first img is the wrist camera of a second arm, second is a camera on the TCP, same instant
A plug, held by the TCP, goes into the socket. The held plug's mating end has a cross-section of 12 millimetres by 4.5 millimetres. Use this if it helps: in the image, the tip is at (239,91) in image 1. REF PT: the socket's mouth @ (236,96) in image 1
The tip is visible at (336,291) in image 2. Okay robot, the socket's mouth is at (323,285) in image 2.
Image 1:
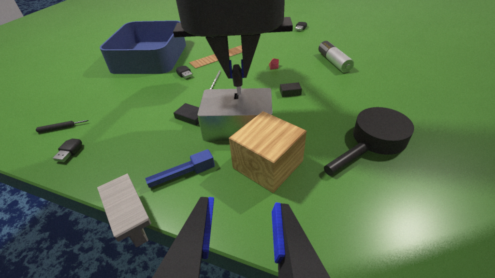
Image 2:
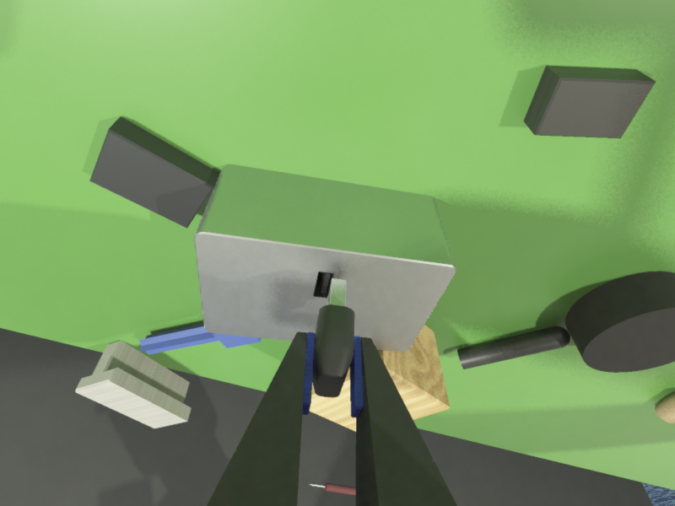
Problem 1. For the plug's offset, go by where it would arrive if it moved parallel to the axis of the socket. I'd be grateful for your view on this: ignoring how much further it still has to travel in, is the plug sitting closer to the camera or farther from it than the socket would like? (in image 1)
farther

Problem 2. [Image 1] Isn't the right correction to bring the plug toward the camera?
Yes

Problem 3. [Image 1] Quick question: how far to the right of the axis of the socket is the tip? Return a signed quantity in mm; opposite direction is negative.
+4

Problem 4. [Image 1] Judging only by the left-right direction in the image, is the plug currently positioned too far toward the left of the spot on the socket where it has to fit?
No

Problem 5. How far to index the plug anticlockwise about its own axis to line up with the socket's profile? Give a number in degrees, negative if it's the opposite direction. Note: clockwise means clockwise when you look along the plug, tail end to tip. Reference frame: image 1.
-2

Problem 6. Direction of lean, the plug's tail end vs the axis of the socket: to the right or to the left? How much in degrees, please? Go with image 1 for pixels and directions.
3° left

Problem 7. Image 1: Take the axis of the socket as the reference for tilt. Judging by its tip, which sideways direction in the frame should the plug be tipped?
Left
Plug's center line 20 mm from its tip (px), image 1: (237,76)
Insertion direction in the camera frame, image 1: [0.05, 0.74, 0.67]
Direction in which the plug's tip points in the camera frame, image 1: [0.11, 0.74, 0.67]
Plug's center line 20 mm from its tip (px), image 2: (332,348)
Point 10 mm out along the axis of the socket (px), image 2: (322,310)
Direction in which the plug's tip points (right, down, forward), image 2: [0.06, -0.69, 0.72]
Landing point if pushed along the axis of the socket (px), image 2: (336,281)
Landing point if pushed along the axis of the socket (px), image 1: (239,94)

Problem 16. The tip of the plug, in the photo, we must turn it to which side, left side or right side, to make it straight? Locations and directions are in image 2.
left

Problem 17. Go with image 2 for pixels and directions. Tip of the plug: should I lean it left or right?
Left.
